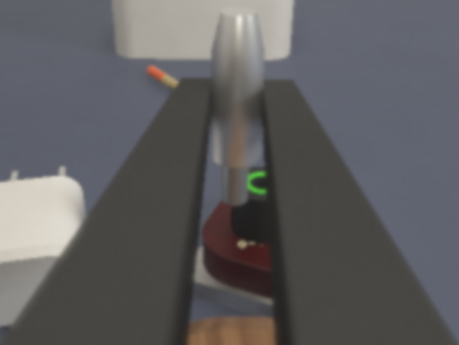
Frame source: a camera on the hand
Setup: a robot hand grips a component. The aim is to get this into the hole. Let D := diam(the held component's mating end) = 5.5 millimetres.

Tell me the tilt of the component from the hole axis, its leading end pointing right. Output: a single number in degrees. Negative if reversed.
0.0
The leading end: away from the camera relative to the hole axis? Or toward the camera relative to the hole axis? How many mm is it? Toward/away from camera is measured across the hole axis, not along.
11.1 mm toward
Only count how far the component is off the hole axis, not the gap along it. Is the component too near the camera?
Yes
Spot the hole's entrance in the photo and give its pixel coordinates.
(262, 182)
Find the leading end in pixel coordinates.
(234, 200)
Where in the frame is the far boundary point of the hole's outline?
(262, 175)
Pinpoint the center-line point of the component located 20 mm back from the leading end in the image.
(236, 114)
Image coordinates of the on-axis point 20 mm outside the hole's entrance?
(266, 103)
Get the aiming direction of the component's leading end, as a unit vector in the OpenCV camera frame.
[-0.01, 0.89, 0.45]
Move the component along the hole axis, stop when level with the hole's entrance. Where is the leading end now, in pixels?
(234, 210)
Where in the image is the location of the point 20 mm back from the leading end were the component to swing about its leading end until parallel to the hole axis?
(236, 114)
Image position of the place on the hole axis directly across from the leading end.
(263, 174)
